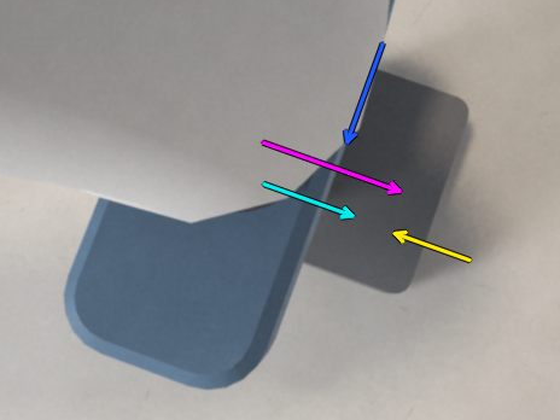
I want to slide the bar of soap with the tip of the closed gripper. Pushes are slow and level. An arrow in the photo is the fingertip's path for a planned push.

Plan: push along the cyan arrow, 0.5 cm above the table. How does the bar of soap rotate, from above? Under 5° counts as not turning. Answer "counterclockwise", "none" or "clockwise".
counterclockwise

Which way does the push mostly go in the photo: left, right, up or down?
right

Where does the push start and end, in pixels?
From [264, 184] to [352, 215]
